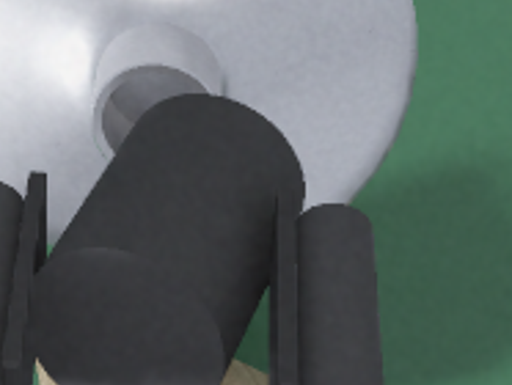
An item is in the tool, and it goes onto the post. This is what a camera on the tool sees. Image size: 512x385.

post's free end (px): (155, 122)
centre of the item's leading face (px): (214, 174)
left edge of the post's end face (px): (89, 118)
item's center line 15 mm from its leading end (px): (164, 262)
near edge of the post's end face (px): (158, 62)
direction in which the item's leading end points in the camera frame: [0.39, -0.39, 0.84]
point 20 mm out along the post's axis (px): (147, 216)
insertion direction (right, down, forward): [0.12, -0.30, 0.95]
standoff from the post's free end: 12.3 mm
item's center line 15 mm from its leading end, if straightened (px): (213, 251)
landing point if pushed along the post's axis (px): (215, 119)
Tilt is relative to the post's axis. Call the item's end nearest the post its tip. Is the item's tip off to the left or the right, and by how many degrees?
The right, 16°
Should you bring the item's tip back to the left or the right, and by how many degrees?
The left, 16°
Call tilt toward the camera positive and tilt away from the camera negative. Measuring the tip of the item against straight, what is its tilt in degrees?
+7°
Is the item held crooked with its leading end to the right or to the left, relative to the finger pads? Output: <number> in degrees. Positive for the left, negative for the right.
-16
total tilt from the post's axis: 18°
